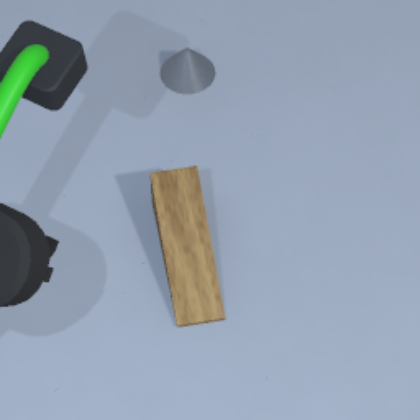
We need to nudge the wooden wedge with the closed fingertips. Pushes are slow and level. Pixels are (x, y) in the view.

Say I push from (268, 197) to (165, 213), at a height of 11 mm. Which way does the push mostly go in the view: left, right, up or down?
left

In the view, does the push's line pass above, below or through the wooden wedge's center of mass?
Above it

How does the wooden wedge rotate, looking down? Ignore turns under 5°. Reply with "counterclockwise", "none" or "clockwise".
counterclockwise
